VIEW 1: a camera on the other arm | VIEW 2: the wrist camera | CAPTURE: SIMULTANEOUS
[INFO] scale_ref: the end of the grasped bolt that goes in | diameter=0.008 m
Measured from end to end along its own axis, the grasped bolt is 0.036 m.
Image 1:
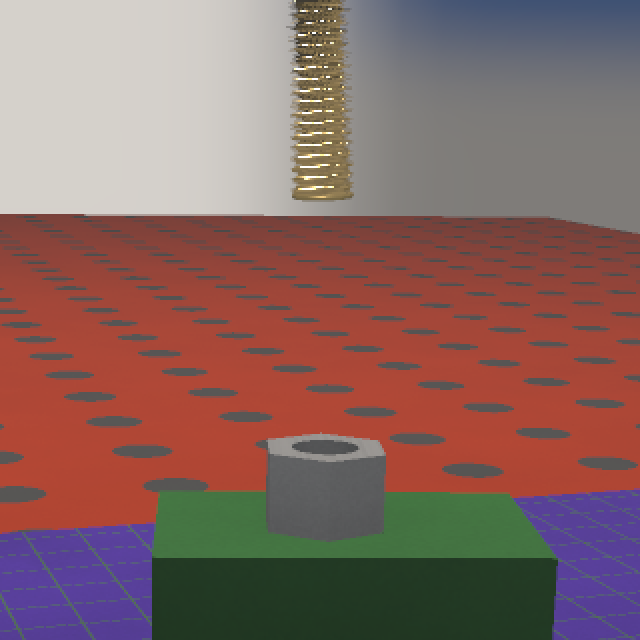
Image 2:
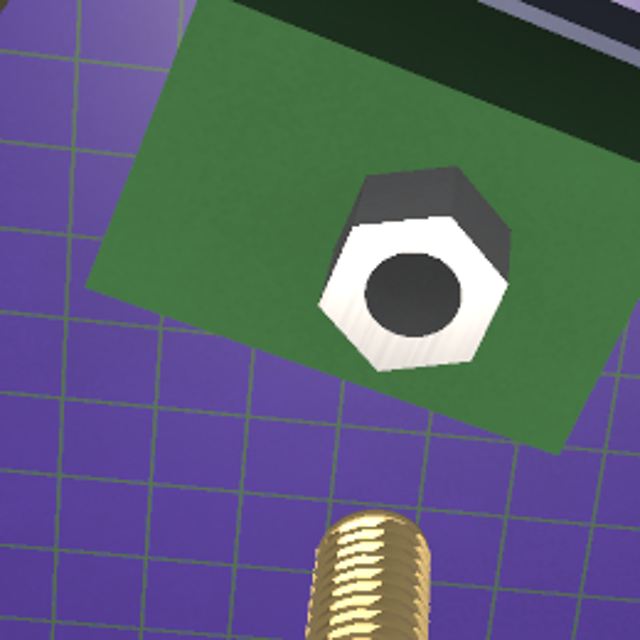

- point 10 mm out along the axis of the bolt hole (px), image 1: (327, 369)
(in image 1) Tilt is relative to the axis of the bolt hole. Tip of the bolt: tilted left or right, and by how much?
Right by 3°
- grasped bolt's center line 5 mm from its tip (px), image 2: (369, 603)
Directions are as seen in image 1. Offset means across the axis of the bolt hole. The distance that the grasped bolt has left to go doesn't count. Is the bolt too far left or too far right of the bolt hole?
left
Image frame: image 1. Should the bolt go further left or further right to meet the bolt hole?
right
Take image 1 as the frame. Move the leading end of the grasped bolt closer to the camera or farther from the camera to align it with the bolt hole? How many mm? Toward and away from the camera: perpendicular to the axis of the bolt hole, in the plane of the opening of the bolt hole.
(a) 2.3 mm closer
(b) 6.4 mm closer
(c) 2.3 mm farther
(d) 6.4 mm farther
a
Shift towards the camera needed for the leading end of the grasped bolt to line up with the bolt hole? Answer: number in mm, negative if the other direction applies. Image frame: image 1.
2.3
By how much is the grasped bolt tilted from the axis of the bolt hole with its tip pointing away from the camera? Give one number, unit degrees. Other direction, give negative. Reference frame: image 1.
2
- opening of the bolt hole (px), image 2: (413, 295)
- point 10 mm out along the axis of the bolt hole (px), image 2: (402, 356)
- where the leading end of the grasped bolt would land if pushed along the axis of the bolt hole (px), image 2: (412, 320)
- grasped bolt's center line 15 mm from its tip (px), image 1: (320, 71)
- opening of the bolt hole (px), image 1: (325, 447)
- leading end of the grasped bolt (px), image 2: (373, 553)
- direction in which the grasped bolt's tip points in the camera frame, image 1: [0.02, 0.95, 0.31]
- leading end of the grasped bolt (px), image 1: (322, 198)
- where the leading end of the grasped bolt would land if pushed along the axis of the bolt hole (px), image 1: (317, 443)
